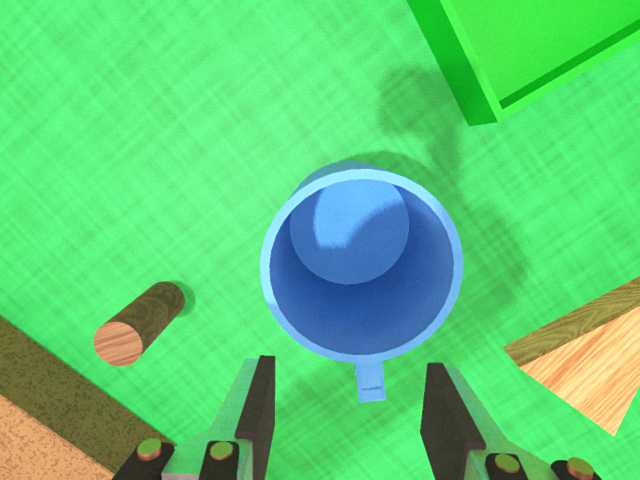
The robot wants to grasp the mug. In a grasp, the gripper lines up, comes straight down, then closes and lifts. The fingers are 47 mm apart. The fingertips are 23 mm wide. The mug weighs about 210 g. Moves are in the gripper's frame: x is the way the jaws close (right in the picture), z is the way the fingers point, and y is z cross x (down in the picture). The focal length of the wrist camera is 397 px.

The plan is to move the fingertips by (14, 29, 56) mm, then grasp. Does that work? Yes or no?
Yes

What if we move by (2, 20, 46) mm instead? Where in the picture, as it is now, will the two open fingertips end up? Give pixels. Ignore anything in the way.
(293, 370) and (399, 374)

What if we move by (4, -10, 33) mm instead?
(296, 318) and (416, 323)
